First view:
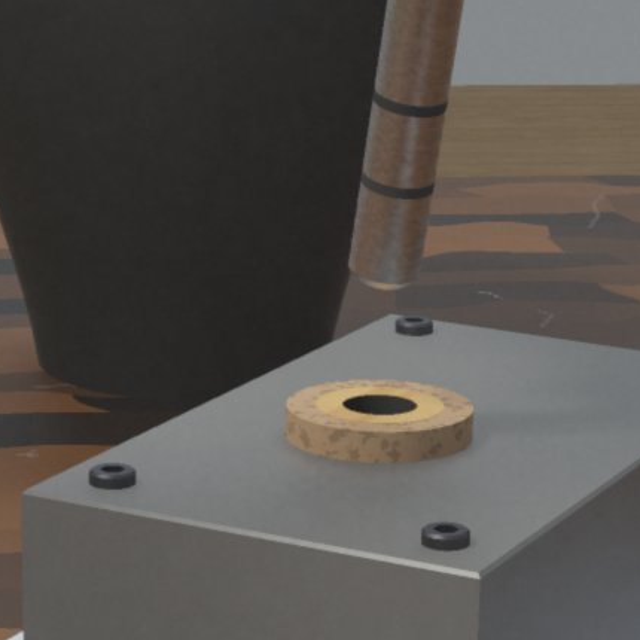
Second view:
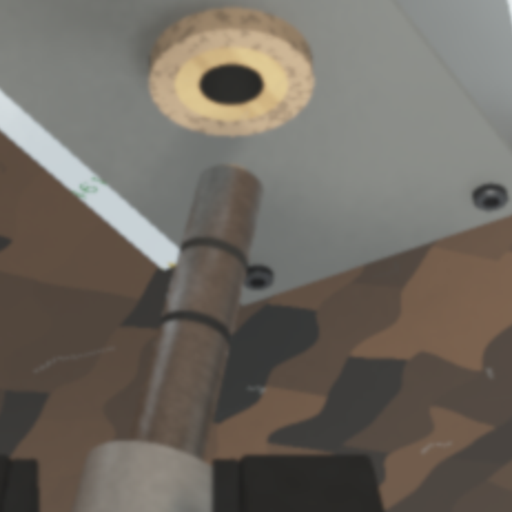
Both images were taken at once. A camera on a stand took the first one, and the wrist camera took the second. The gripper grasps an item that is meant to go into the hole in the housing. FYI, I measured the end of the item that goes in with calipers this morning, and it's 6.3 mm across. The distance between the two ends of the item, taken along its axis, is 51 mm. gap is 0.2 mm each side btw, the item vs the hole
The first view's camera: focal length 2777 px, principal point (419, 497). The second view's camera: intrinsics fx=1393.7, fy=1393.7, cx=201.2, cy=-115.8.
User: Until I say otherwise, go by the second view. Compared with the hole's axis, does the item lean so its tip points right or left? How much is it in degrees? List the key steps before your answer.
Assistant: Tip at (233, 178)
30 mm back along its center line: (158, 480)
If it were straight, that would be at (239, 488)
The difference has a component of 81.0 px left
At about 12.51 px/mm, that's 81.0 / 12.51 = 6.5 mm
Its rear end leans asin(6.5 / 30) = 13° that way, so its tip points right
Answer: right, 13°
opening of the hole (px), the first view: (379, 405)
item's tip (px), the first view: (382, 278)
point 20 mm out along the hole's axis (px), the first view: (385, 184)
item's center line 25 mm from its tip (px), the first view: (424, 8)
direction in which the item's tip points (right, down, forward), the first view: [-0.15, 0.87, 0.47]
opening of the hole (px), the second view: (231, 84)
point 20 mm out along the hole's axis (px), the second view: (234, 254)
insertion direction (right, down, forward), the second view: [0.00, -0.67, 0.74]
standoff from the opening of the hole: 11.6 mm
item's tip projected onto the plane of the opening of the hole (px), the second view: (231, 84)
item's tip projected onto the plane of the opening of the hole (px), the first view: (379, 405)
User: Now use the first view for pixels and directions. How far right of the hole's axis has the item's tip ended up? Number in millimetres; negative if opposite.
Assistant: -0.1
